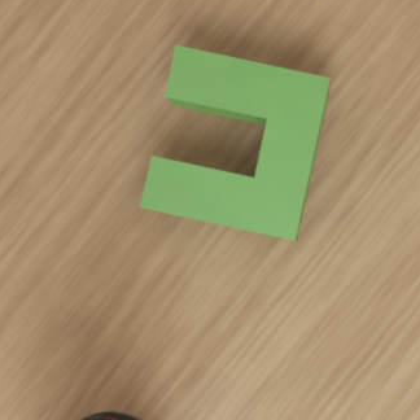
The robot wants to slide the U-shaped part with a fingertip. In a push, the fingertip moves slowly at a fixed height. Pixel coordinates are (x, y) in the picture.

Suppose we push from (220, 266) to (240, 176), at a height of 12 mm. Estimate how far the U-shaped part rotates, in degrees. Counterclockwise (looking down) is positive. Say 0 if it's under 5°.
0
